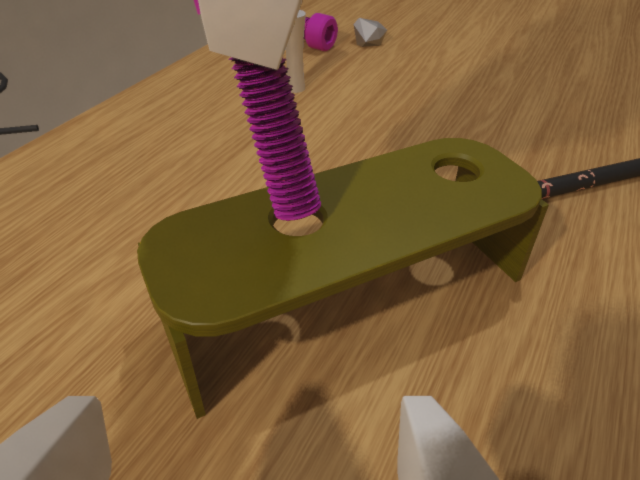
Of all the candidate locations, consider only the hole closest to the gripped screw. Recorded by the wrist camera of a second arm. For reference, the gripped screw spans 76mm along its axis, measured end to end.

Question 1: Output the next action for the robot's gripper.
Swing the gripped screw's upper end 12° to the right and 14° toward the viewer, pivoting on its tip. Shift the gripped screw 2 mm away from the viewer. Then slide it straight in.
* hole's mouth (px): [297, 216]
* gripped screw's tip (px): [298, 210]
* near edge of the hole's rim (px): [298, 233]
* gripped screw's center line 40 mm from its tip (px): [265, 87]
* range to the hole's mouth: 17.3 cm
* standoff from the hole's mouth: 4 mm
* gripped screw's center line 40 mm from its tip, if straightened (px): [294, 95]
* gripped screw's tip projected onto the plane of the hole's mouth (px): [298, 219]
